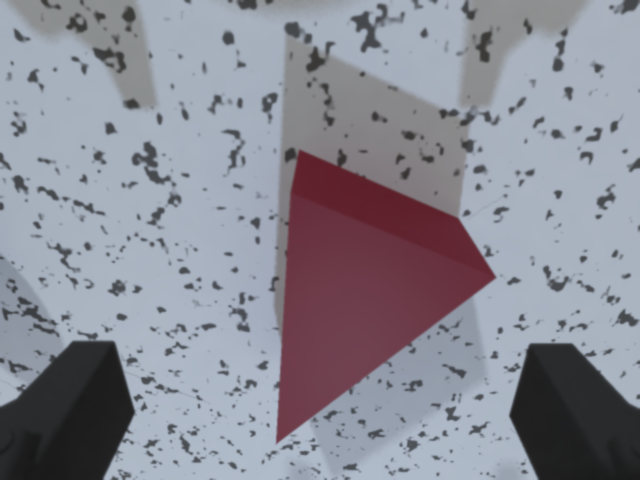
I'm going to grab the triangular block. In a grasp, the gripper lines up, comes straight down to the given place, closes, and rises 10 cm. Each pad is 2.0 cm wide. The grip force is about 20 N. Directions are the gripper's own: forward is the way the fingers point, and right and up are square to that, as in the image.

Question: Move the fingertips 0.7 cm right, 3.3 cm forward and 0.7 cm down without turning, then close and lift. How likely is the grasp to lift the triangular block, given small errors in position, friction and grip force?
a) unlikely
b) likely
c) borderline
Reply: b

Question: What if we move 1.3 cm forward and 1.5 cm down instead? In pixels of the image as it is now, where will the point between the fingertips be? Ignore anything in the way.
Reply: (322, 386)

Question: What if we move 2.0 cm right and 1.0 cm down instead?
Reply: (416, 416)

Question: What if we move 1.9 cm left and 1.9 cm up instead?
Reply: (215, 302)
